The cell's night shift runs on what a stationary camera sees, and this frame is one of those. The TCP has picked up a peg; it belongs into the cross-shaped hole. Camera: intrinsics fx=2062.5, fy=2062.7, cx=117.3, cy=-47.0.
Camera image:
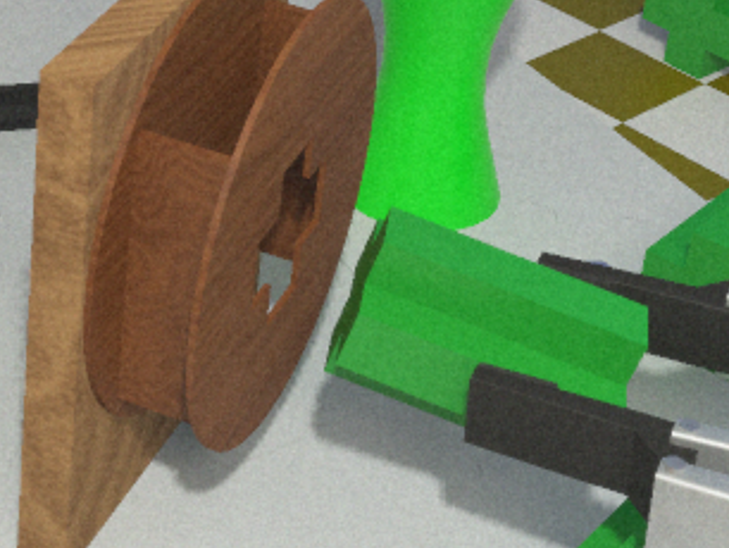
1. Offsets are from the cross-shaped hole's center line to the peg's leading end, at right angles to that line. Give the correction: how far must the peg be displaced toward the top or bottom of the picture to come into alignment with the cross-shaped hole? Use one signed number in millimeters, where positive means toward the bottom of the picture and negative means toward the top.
-8.3 mm

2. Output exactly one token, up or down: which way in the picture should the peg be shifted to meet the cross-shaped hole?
up

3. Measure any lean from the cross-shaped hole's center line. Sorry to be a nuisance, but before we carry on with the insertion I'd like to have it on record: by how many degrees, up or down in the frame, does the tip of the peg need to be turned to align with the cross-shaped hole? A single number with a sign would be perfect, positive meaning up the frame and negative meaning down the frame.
-4°

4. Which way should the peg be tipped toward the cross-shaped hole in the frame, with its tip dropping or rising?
dropping

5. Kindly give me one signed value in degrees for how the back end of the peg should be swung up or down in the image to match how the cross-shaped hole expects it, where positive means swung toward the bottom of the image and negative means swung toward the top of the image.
-4°

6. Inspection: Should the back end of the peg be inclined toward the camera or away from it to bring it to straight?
The back end should be inclined 19° toward the camera.
